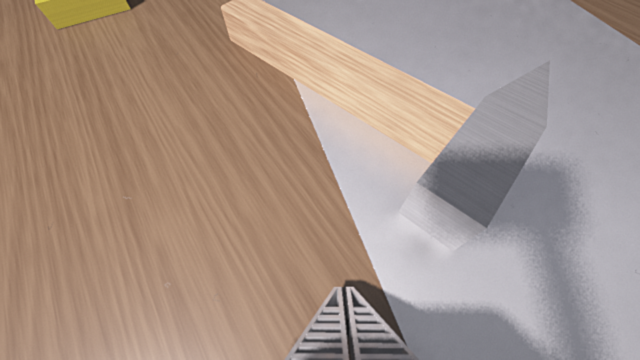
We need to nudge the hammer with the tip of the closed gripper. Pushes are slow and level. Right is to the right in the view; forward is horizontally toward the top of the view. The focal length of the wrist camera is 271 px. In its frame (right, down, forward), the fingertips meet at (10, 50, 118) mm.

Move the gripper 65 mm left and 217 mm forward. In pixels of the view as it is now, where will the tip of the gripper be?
(254, 17)

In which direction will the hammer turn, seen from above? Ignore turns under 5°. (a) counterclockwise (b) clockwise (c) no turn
b

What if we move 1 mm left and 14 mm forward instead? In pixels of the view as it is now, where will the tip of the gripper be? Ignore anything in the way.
(340, 261)
